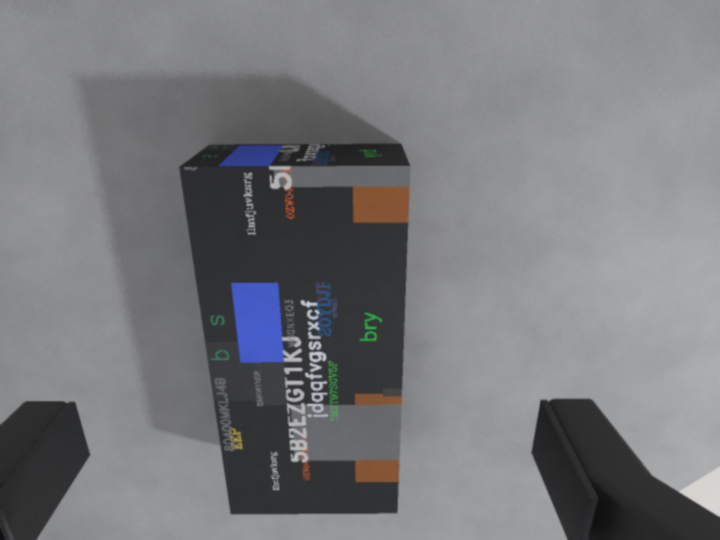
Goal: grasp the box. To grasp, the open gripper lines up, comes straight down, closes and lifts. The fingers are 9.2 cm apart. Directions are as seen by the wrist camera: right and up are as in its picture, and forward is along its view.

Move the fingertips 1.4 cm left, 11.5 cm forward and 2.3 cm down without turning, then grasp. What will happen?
It's held firmly, and lifts cleanly.

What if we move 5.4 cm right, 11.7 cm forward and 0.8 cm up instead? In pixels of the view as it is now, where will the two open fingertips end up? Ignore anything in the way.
(354, 326) and (568, 325)

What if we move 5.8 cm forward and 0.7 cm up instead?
(182, 349) and (473, 348)

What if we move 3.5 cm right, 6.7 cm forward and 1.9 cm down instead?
(296, 423) and (573, 421)
